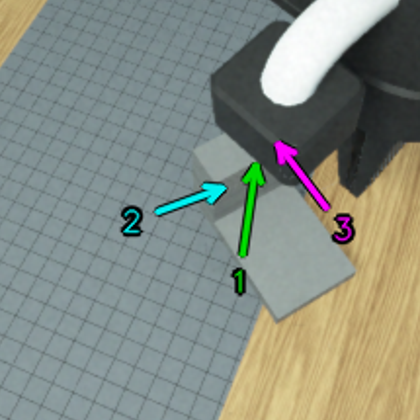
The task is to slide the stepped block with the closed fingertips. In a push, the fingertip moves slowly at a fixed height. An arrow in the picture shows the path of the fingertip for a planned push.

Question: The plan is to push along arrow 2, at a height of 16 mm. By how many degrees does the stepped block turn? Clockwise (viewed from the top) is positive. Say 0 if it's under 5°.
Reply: 15
